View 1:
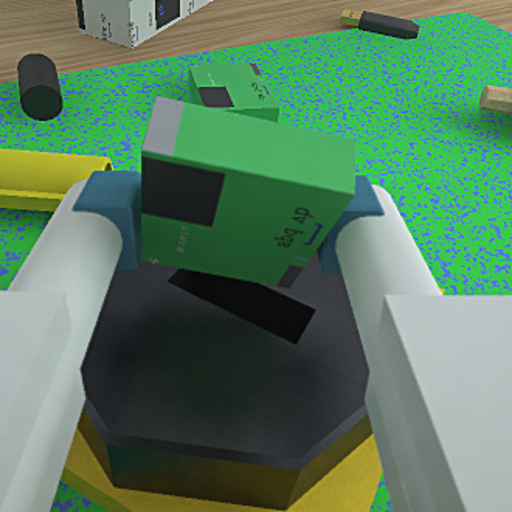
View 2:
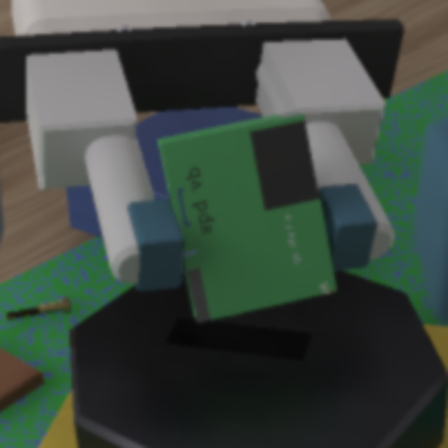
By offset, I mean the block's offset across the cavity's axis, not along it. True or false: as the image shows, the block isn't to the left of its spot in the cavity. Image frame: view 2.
True
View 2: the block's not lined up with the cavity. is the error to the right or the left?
to the right
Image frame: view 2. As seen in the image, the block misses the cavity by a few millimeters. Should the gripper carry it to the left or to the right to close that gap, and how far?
To the left, 5.9 mm
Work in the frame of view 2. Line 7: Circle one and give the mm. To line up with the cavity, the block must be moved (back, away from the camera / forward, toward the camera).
Back, away from the camera, 1.0 mm
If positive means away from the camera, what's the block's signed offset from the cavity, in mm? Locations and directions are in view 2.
-1.0 mm
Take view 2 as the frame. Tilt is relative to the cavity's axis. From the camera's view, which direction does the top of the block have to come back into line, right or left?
Right
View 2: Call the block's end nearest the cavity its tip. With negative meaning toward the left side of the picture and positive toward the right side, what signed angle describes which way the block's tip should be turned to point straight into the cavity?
-10°
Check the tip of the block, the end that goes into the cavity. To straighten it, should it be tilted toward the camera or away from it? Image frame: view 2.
Away from it
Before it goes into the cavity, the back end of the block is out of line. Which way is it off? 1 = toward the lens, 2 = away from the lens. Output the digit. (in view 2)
2
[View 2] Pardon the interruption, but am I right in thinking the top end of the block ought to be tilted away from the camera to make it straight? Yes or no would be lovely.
No
